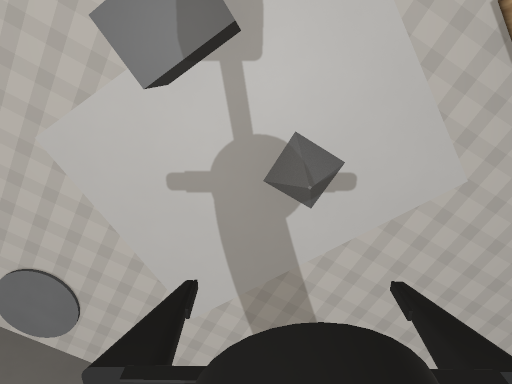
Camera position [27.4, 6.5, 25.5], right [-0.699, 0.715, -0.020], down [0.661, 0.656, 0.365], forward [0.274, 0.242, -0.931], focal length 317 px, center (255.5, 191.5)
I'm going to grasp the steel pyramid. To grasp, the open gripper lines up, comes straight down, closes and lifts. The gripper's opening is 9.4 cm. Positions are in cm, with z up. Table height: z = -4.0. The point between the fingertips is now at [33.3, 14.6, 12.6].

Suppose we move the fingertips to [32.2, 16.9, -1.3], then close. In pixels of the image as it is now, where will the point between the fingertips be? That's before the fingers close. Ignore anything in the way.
[306, 194]

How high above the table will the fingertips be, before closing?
2.7 cm

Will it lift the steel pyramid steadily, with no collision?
No

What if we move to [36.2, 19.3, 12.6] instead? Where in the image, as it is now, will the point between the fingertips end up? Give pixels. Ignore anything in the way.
[313, 365]

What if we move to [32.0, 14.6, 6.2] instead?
[299, 211]
